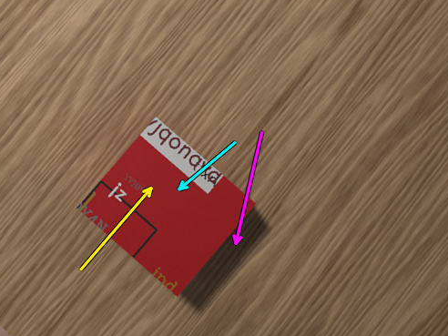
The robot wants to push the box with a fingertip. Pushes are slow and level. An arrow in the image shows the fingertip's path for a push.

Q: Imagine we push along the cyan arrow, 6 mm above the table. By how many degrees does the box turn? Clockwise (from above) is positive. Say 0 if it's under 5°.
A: 0
